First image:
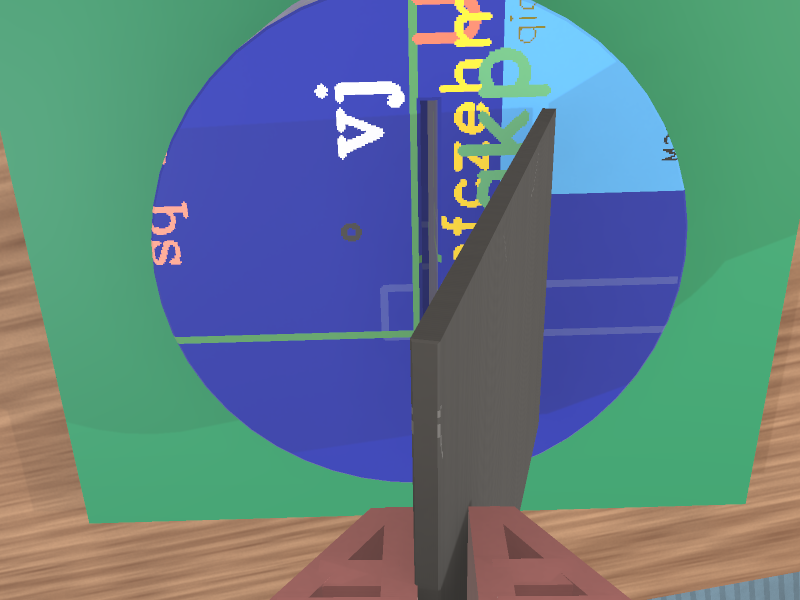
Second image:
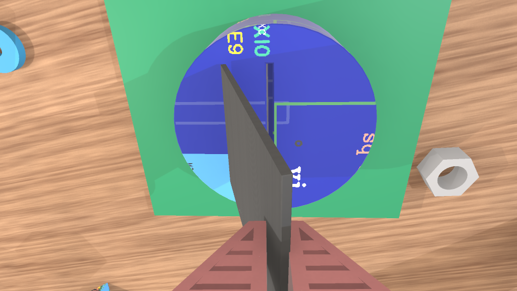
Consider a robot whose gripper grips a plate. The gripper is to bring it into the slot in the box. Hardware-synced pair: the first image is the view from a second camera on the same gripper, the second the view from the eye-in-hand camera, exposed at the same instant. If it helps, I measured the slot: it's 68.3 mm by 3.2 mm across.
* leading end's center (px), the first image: (540, 278)
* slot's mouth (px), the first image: (430, 272)
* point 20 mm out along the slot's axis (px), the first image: (436, 314)
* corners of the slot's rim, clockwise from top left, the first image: (420, 101), (437, 100), (438, 416), (424, 416)
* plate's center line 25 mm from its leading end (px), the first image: (524, 332)
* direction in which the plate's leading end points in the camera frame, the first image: [0.26, -0.40, 0.88]
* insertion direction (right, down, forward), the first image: [-0.02, -0.42, 0.91]
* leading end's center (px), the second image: (228, 128)
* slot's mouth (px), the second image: (269, 128)
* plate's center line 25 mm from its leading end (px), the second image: (236, 150)
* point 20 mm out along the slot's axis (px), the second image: (269, 146)
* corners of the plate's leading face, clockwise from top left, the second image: (220, 65), (225, 64), (234, 180), (230, 180)
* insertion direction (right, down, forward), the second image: [0.05, -0.47, 0.88]
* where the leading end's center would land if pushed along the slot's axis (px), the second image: (228, 126)
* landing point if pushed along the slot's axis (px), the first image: (538, 274)

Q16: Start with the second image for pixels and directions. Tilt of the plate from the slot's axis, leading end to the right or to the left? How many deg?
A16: 16.0° left

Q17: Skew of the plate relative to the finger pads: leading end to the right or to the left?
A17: left

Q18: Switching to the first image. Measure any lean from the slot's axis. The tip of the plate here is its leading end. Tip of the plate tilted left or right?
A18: Right

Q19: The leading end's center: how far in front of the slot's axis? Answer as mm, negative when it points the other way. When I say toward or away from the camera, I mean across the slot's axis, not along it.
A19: -7

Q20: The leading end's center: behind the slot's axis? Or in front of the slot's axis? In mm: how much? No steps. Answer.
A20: 7 mm behind
